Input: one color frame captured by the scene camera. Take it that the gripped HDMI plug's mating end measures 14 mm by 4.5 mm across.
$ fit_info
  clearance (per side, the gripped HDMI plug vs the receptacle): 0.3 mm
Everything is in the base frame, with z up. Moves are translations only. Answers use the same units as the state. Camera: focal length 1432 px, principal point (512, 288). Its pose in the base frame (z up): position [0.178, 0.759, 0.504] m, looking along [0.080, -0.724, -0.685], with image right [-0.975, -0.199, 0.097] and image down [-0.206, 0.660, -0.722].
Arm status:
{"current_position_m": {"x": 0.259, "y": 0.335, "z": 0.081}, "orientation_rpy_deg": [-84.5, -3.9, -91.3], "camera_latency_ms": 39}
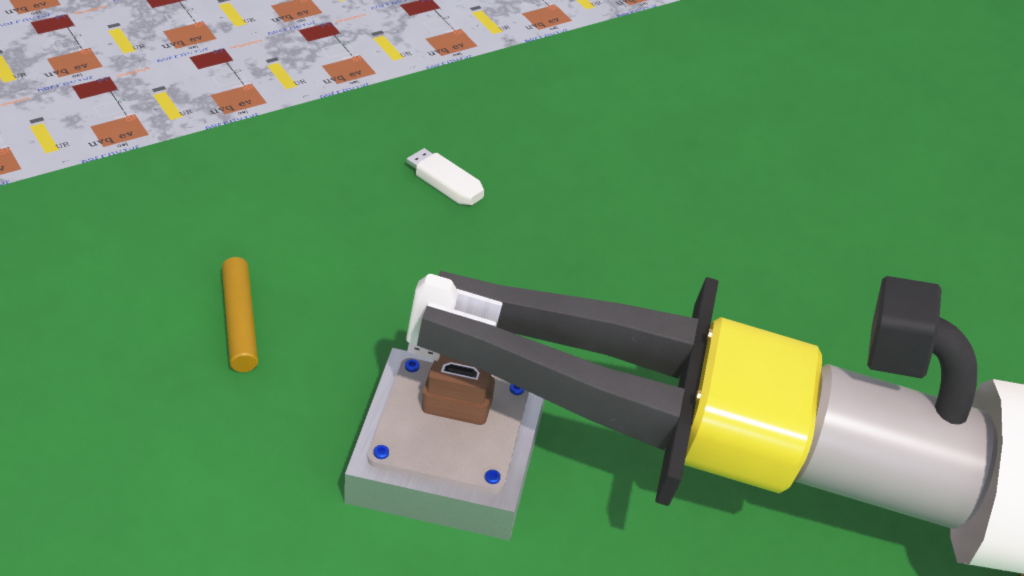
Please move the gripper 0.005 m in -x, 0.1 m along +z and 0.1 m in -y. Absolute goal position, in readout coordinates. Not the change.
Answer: {"x": 0.254, "y": 0.235, "z": 0.181}
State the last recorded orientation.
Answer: [-84.5, -3.9, -91.3]
